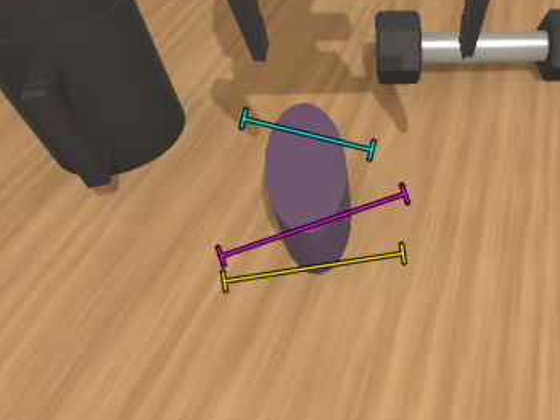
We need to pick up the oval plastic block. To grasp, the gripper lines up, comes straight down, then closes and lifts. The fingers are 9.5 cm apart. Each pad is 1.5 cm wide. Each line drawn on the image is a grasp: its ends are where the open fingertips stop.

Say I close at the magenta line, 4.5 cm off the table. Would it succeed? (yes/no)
no
